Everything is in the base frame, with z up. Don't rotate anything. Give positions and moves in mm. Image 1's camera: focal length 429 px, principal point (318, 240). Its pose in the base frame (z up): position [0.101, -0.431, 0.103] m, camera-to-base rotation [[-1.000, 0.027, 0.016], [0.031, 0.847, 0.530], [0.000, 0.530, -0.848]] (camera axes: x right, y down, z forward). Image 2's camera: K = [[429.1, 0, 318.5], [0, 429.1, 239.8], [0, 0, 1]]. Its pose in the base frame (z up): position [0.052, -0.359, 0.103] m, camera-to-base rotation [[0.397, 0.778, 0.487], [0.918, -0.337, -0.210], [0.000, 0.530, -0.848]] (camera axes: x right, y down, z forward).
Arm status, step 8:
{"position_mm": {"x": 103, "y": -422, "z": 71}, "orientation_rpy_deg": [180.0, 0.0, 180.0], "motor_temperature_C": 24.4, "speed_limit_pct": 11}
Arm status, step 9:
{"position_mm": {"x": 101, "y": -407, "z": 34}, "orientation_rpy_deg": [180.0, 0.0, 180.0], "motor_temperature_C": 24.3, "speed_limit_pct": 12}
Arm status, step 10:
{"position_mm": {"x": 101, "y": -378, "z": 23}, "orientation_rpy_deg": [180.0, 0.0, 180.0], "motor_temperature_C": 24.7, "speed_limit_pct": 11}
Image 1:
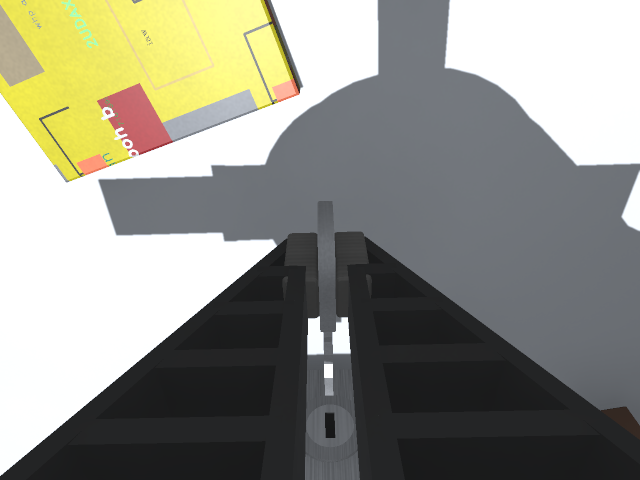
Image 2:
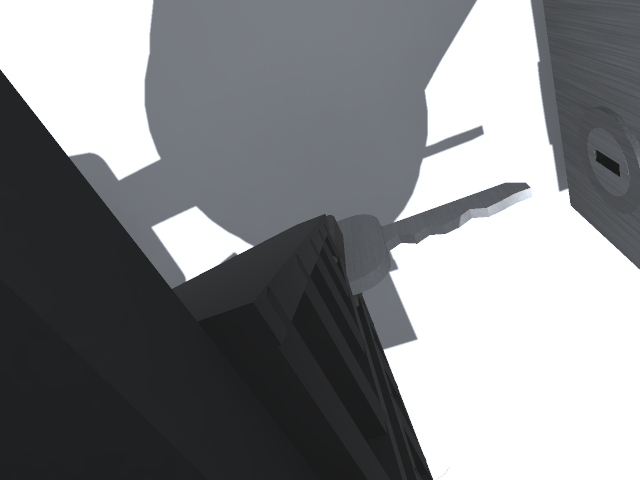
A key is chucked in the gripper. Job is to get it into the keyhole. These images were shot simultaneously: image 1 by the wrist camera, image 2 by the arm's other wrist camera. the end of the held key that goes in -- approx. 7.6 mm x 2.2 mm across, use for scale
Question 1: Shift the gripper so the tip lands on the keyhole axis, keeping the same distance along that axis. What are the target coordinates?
{"x": 101, "y": -378, "z": 23}
